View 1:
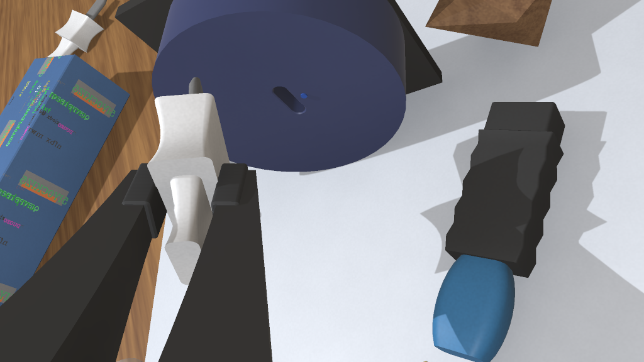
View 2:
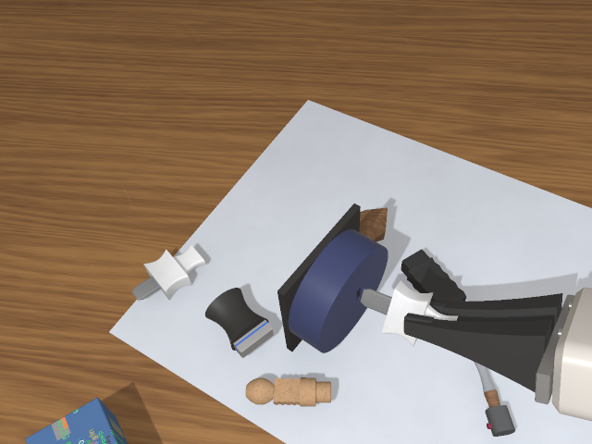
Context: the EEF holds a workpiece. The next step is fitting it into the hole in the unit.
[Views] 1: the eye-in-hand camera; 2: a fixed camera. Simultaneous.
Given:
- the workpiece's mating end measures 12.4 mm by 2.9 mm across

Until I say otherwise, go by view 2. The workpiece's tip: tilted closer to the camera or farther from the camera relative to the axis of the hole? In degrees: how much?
closer, 4°

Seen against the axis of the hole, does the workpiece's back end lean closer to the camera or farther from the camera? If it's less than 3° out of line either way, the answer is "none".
farther

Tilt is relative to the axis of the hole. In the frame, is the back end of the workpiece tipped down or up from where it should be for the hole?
up

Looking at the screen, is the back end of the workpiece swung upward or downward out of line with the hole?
upward

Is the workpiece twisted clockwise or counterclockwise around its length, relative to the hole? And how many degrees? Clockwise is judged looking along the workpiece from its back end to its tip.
clockwise, 31°

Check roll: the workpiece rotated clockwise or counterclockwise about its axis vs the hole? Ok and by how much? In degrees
clockwise, 31°

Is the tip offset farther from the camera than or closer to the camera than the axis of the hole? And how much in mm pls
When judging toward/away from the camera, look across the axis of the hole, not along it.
closer, 29 mm

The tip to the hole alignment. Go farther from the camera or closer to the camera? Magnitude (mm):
farther, 29 mm

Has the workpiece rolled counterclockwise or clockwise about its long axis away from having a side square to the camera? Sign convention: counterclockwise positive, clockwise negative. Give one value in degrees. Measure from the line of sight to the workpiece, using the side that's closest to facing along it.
+31
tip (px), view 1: (198, 89)
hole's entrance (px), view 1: (289, 100)
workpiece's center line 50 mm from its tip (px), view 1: (190, 244)
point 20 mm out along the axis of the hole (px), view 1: (283, 154)
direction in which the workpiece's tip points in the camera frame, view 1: [-0.09, -0.80, 0.59]
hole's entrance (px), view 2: (358, 294)
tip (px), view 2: (362, 295)
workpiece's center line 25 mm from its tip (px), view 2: (402, 311)
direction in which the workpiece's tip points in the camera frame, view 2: [-0.89, -0.33, 0.32]
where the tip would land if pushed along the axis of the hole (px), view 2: (348, 287)
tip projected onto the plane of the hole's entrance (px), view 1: (204, 62)
